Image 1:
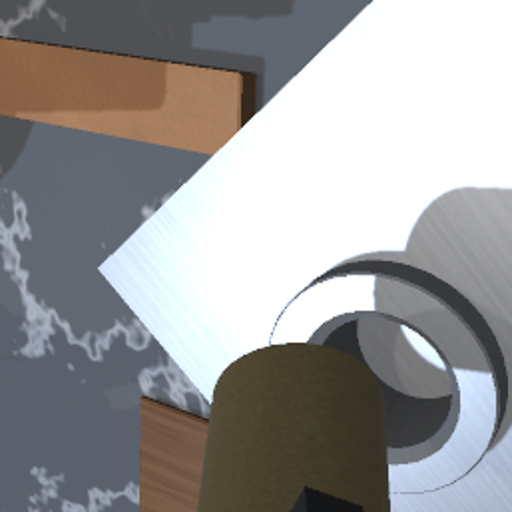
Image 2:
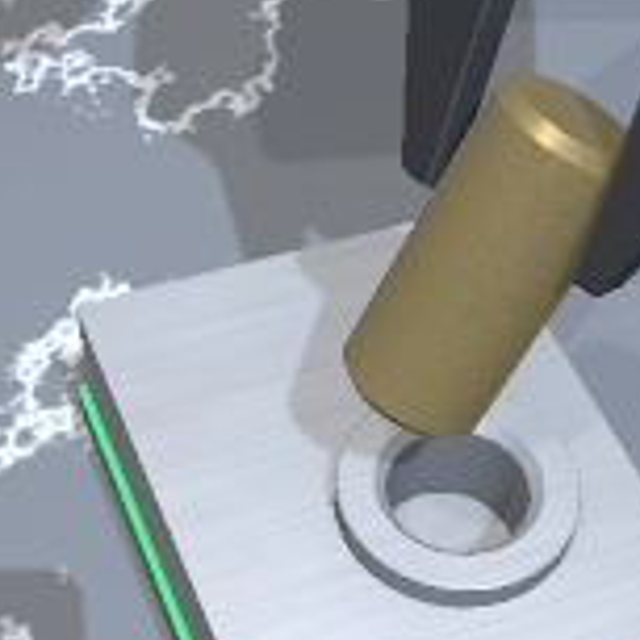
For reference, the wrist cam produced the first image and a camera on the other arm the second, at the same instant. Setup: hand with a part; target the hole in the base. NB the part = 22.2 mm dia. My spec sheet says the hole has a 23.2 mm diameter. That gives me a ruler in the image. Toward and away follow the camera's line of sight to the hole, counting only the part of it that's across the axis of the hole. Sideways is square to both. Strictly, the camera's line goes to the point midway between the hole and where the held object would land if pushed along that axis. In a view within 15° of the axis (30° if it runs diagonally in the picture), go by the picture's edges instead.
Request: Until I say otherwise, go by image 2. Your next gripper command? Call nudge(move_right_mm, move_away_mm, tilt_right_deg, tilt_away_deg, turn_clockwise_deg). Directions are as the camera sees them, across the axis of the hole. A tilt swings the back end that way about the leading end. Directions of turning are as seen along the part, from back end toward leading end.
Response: nudge(10.2, 1.3, -20, -21, 0)
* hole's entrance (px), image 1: [377, 390]
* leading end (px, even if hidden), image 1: [299, 393]
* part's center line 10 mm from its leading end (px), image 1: [297, 452]
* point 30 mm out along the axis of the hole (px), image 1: [292, 497]
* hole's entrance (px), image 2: [459, 482]
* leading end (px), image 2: [405, 393]
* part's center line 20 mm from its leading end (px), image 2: [474, 284]
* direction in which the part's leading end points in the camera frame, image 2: [-0.49, 0.68, 0.55]
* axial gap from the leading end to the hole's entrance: 0.0210 m
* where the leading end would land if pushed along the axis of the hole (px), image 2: [394, 478]
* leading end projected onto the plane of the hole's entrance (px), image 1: [360, 330]

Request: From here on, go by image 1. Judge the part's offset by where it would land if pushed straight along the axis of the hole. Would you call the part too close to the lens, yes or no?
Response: Yes

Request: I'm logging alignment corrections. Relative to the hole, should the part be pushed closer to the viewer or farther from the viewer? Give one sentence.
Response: It should be pushed farther from the viewer.
